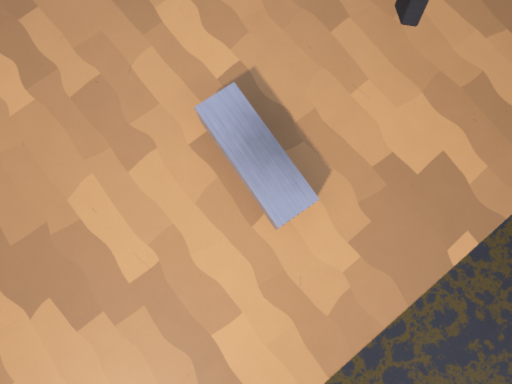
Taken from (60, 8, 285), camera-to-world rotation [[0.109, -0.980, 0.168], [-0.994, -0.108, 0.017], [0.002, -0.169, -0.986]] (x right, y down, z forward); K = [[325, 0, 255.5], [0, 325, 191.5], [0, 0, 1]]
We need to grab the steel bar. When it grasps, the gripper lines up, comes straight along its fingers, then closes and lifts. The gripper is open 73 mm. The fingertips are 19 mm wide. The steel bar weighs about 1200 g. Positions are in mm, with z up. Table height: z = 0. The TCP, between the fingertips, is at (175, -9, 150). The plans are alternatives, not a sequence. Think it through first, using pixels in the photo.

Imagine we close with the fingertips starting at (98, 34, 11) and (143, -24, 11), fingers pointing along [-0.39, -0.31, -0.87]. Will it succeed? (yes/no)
Open fingertips: (230, 199) and (302, 155)
Their height above the table: 11 mm
Way in: clear.
The fingers overlap it by 29 mm from their tips.
Width at the pads: 41 mm
Once gripped, the pads press on it head-on.
Weight: about 1200 g
Center of mass: (255, 157)
The pads can hold that.
Answer: yes

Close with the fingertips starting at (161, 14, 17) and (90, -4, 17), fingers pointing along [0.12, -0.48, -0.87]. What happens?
Open fingertips: (261, 128) and (273, 212)
Their height above the table: 17 mm
Way in: a finger hits the steel bar at (237, 124).
Answer: A finger hits the steel bar on the way in.
